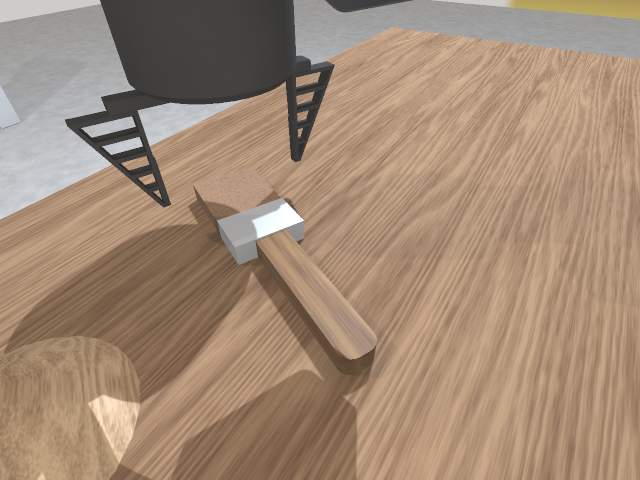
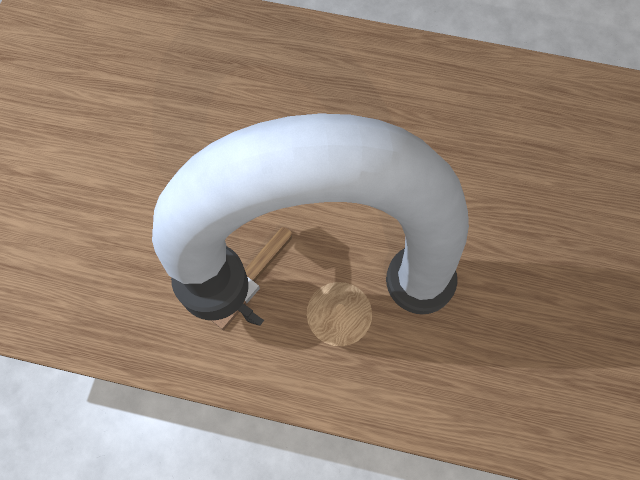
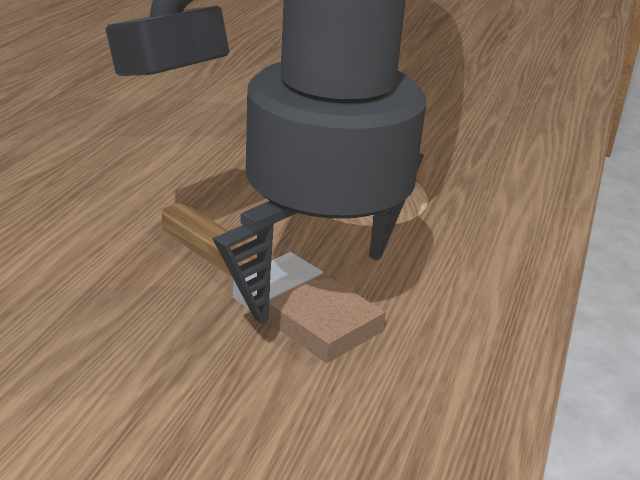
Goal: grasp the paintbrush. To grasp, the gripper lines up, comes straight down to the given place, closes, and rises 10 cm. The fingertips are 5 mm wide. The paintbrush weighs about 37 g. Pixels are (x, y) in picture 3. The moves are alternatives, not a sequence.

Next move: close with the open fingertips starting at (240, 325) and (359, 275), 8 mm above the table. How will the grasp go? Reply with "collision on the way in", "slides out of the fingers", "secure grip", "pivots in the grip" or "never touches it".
secure grip

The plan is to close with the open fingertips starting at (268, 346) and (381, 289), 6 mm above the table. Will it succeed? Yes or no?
Yes

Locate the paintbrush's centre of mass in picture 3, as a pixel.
(268, 279)

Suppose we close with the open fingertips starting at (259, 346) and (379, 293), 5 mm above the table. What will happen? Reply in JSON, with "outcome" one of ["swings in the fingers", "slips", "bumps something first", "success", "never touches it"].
{"outcome": "success"}

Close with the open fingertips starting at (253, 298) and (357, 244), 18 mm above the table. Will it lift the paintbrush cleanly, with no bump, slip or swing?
No

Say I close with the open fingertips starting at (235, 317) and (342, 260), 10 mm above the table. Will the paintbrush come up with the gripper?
Yes
